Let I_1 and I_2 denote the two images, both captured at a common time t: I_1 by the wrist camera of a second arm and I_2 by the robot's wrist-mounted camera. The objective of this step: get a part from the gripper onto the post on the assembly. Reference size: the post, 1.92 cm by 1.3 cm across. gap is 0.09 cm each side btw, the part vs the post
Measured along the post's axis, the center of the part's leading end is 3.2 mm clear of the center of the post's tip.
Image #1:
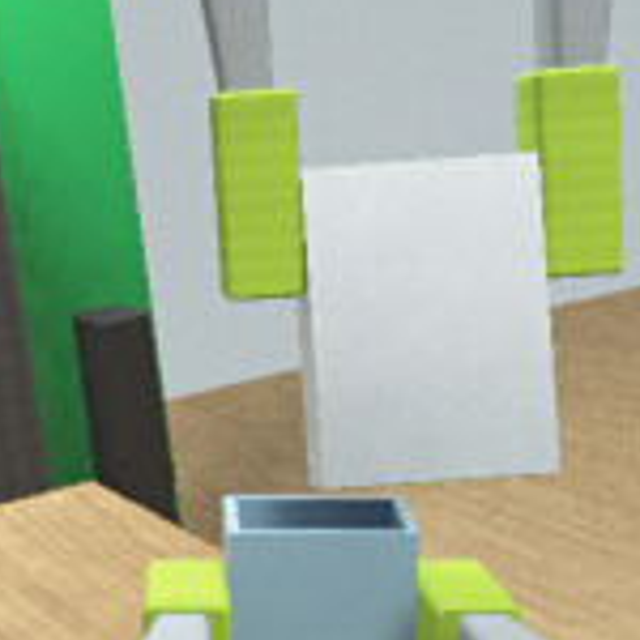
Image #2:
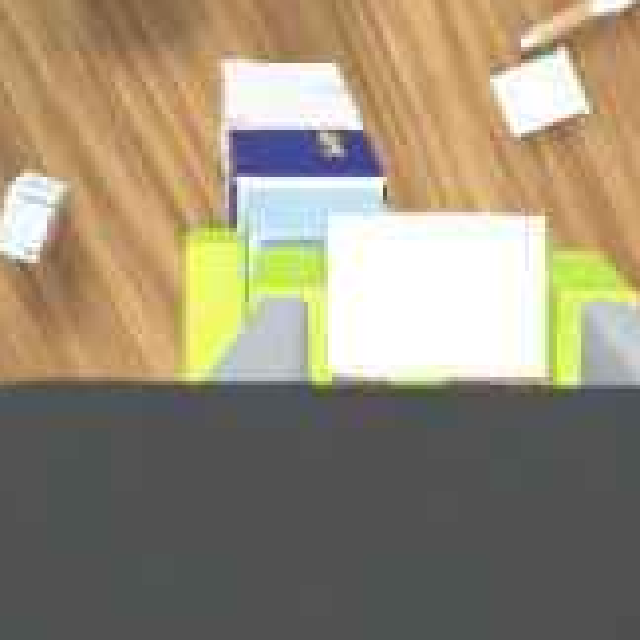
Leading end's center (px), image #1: (428, 482)
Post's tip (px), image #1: (318, 514)
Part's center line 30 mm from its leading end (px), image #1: (408, 195)
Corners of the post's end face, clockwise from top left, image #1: (224, 496), (402, 496), (419, 534), (228, 534)
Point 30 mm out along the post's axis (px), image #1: (325, 226)
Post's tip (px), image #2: (322, 278)
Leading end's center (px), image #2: (413, 278)
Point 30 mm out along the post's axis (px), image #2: (344, 366)
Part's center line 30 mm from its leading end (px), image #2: (434, 294)
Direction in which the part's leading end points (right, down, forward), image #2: [0.00, 0.02, 1.00]
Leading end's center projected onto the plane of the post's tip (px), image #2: (410, 270)
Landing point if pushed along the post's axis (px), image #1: (427, 511)
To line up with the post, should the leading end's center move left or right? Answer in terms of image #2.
Left
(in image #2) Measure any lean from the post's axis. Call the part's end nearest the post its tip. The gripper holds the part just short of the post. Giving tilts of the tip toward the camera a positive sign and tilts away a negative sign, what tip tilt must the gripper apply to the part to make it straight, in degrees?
+16°
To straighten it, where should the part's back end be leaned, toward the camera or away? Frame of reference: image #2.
It should be leaned away from the camera.
